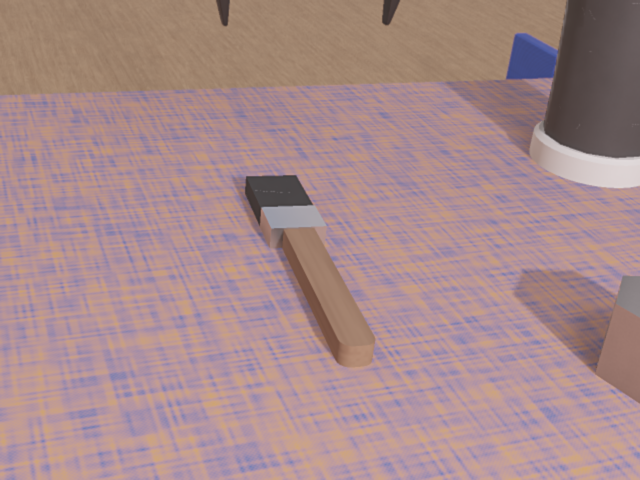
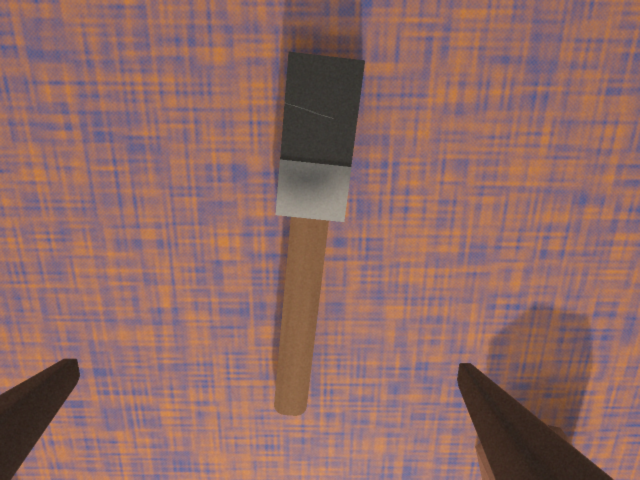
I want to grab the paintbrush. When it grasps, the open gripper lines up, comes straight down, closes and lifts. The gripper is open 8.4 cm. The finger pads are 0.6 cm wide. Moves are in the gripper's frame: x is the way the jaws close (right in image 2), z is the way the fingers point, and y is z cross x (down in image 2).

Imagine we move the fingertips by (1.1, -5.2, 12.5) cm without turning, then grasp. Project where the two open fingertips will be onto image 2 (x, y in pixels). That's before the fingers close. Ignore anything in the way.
(226, 102) and (412, 105)

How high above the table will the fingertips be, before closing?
0.4 cm

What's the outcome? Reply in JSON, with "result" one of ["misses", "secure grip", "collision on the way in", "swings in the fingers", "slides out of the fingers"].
{"result": "secure grip"}

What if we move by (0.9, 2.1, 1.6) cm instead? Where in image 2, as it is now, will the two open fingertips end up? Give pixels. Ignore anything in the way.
(153, 400) and (463, 404)

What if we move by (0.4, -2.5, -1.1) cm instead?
(50, 286) and (516, 292)

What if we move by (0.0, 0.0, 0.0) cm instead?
(79, 367) and (457, 371)
